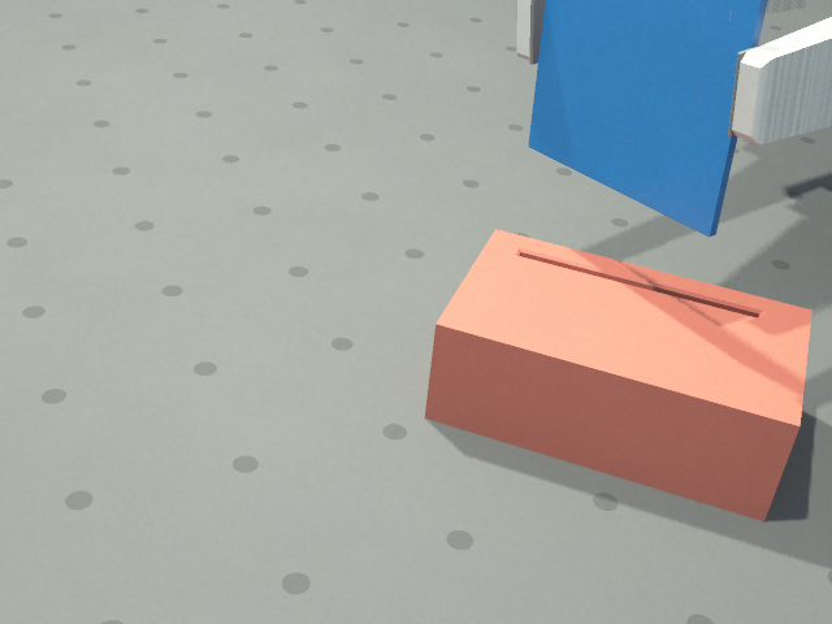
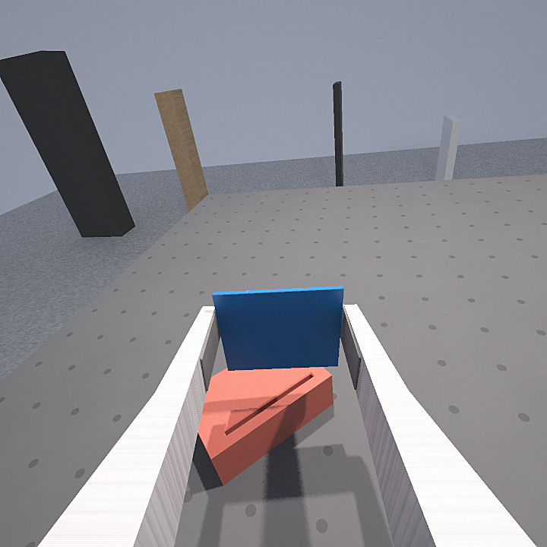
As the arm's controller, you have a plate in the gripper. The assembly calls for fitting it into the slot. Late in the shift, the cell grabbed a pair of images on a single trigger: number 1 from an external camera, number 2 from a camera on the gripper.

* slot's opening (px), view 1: [636, 282]
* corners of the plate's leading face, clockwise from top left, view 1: [529, 147], [535, 146], [714, 234], [707, 237]
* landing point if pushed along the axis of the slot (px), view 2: [287, 393]
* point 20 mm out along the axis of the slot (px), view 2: [265, 377]

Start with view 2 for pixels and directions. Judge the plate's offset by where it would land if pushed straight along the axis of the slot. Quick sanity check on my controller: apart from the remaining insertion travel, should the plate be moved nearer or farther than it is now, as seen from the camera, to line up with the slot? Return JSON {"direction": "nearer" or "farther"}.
{"direction": "nearer"}
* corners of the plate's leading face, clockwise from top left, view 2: [229, 367], [336, 363], [337, 366], [228, 371]

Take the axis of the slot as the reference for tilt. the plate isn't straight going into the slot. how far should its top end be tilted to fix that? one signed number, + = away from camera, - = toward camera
+2°
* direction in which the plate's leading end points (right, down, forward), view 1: [-0.06, 0.86, 0.50]
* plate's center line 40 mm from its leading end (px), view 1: [644, 9]
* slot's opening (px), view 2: [271, 401]
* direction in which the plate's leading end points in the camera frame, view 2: [0.06, 0.83, 0.56]
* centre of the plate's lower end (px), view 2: [282, 367]
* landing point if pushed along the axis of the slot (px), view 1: [597, 268]
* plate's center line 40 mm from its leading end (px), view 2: [278, 307]
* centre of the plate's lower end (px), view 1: [614, 187]

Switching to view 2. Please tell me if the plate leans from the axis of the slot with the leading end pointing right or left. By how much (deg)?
left, 4°

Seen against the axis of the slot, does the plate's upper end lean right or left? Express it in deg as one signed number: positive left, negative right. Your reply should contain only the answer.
-4

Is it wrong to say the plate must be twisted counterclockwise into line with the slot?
No

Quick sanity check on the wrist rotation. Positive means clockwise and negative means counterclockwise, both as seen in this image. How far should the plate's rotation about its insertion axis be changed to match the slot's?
-34°
